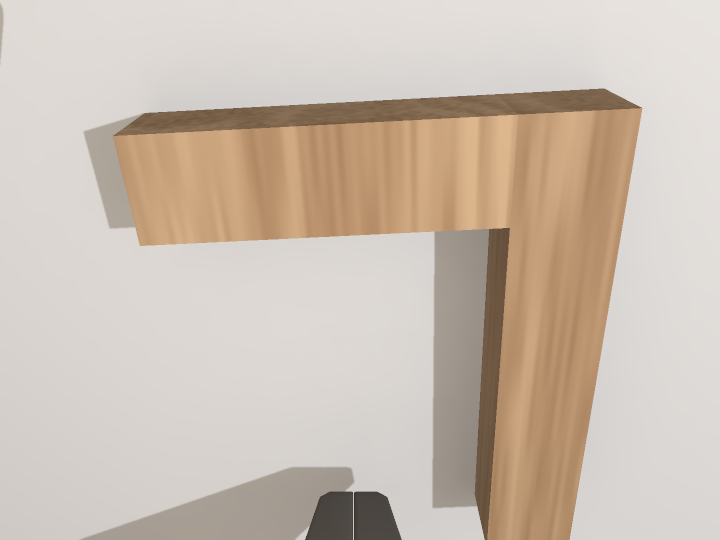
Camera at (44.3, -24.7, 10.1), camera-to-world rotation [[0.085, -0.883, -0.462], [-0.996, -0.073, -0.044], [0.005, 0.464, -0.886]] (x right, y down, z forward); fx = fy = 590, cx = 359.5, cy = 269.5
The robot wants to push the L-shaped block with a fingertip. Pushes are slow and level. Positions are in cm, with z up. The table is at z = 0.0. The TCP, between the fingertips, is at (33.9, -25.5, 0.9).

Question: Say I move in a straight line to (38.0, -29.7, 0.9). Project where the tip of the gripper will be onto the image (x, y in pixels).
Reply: (589, 358)

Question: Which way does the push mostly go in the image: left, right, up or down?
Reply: right

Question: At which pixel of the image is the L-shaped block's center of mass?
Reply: (462, 286)

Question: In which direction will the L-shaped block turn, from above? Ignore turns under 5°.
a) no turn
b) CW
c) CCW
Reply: c

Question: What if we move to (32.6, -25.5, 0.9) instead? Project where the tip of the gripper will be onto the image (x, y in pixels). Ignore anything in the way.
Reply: (349, 535)
